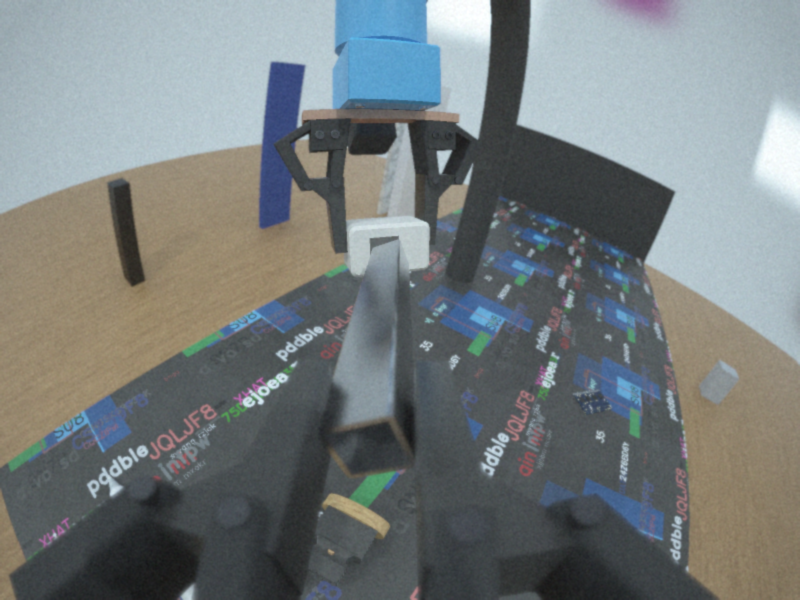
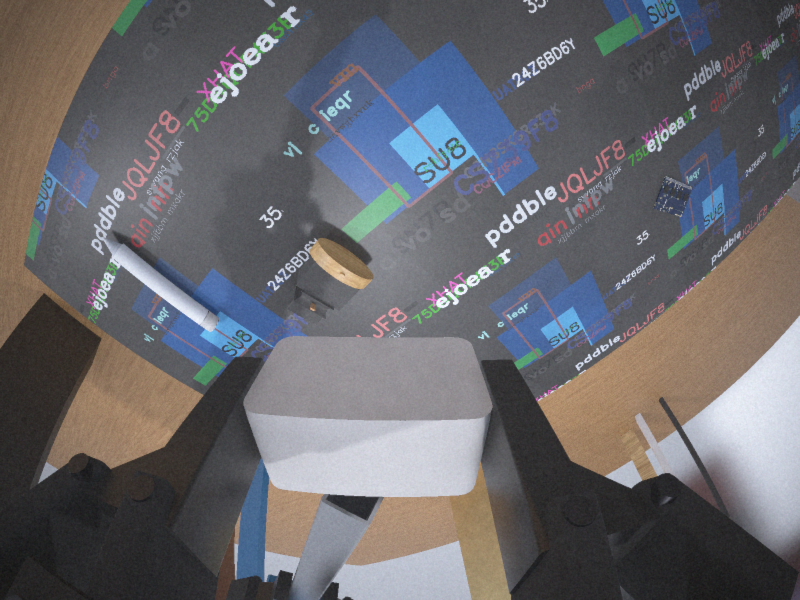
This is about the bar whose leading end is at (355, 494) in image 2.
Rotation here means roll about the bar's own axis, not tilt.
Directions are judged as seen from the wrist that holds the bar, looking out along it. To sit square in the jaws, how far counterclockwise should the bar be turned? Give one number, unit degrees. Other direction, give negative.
-18.9
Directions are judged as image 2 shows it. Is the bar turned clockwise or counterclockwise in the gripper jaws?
Clockwise
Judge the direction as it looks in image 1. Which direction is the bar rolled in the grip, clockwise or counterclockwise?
Counterclockwise
